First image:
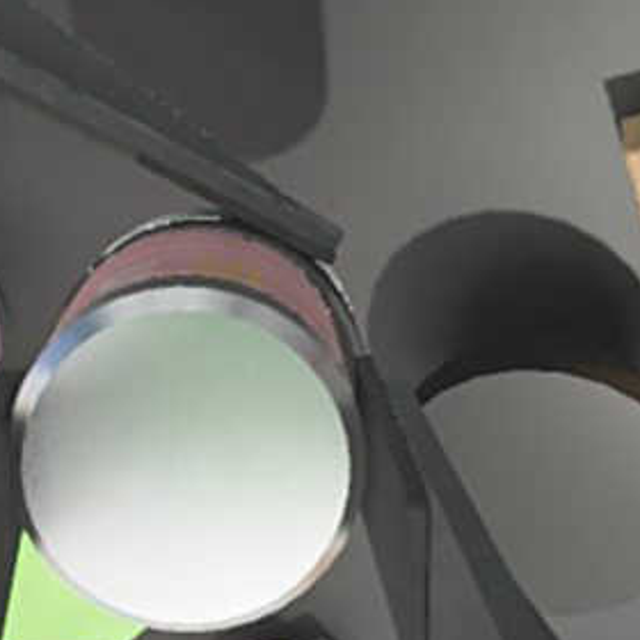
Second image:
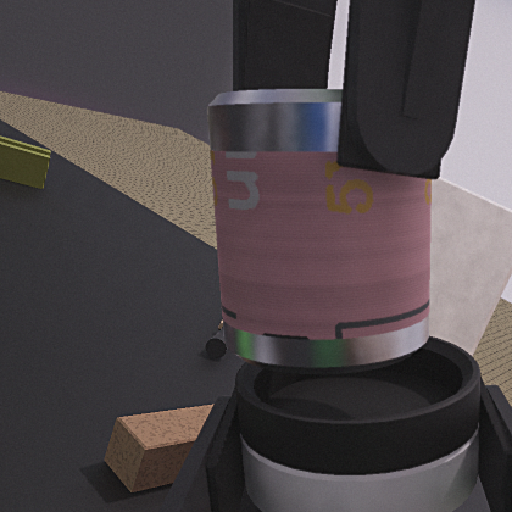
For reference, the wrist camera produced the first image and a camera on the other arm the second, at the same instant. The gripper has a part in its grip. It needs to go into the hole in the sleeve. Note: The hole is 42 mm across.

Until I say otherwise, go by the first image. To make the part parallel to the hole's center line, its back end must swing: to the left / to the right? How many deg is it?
left, 1°

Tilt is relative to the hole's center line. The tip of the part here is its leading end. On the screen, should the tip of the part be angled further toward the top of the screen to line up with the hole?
No

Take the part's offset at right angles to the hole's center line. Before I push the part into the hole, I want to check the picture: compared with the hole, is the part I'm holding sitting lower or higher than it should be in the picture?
higher

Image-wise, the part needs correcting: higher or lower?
Lower
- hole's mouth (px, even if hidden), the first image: (203,389)
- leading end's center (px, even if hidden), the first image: (199,356)
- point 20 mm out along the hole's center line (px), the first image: (195,428)
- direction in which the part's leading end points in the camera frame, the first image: [0.03, -0.16, 0.99]
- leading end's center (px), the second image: (328,343)
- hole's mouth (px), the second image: (358,367)
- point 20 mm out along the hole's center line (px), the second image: (354,270)
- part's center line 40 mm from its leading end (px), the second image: (321,127)
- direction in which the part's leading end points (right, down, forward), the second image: [0.00, 0.96, 0.28]
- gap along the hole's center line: 0.0064 m
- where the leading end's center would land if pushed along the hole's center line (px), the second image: (329,374)
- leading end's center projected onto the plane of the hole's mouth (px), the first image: (202,346)

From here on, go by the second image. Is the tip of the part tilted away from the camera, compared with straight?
No
